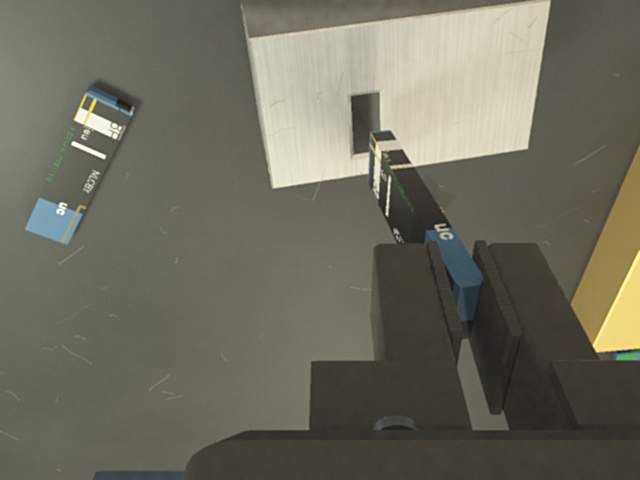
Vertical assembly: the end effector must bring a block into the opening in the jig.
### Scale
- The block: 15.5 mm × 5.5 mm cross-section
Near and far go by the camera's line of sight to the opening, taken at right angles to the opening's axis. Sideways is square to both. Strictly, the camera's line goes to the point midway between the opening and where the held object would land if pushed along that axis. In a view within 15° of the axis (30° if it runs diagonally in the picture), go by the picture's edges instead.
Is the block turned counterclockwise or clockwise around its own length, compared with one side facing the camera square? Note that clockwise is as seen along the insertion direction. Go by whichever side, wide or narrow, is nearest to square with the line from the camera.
Clockwise
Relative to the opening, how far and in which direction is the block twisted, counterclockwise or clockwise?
It's twisted 4° clockwise.
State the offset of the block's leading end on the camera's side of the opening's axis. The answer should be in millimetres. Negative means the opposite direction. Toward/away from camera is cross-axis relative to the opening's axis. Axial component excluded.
-4.1
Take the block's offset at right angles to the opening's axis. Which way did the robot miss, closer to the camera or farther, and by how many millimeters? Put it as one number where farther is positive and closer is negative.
+4.1 mm
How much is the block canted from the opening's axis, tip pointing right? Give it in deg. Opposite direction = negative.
0
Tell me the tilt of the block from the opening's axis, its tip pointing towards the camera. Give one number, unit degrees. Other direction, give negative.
1
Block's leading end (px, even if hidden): [378, 155]
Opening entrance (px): [367, 126]
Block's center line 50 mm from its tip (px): [441, 270]
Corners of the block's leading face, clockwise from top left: [372, 132], [386, 131], [383, 176], [370, 177]
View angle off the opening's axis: 29 degrees
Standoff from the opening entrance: 10.0 mm
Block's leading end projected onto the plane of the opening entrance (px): [369, 139]
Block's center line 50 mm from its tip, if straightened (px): [438, 269]
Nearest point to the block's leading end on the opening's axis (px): [375, 141]
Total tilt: 1 degree
